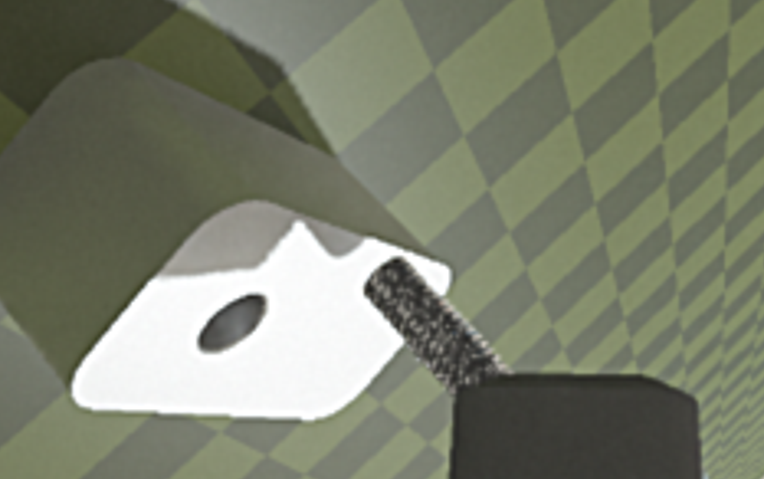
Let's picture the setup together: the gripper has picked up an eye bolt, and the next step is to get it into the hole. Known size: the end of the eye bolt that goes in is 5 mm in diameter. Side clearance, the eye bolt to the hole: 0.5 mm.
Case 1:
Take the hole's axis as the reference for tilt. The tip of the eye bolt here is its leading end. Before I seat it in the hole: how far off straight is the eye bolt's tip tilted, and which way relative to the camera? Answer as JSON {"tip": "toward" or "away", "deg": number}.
{"tip": "toward", "deg": 4}
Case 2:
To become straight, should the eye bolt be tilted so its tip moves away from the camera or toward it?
It should be tilted so its tip moves away from the camera.
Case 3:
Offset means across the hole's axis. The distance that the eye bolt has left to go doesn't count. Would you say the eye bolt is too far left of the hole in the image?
No
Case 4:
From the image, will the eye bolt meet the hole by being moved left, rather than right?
Yes
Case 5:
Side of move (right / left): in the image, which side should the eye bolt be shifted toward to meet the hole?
Left
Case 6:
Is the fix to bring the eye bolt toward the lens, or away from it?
Toward the lens, 5 mm.
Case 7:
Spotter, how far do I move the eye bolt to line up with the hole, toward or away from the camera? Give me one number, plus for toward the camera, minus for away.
+5 mm
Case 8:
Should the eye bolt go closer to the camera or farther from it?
Closer
